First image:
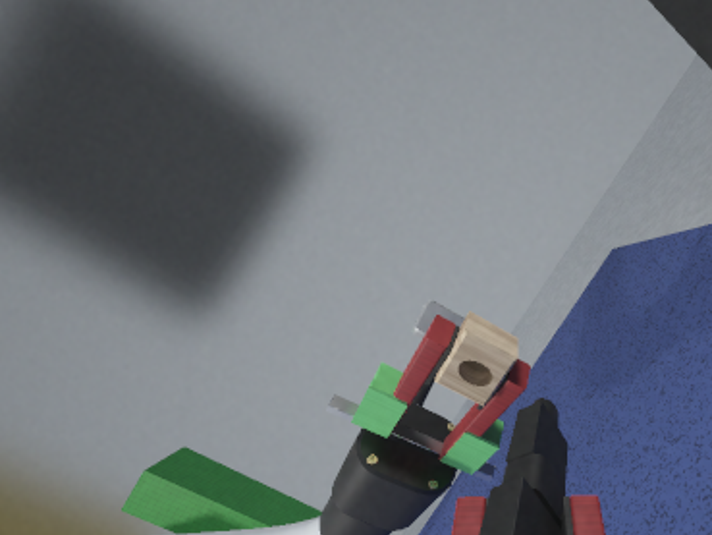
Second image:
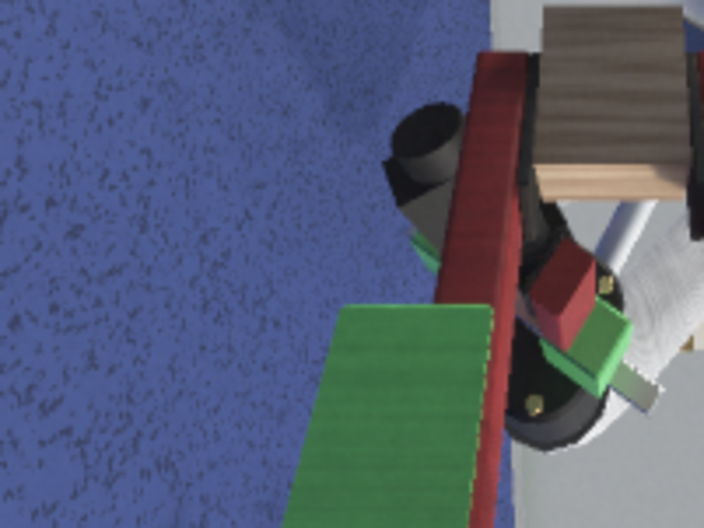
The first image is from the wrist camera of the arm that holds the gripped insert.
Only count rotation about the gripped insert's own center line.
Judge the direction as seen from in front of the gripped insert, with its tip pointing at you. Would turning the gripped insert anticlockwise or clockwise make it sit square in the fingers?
Anticlockwise
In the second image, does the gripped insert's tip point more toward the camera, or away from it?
Toward
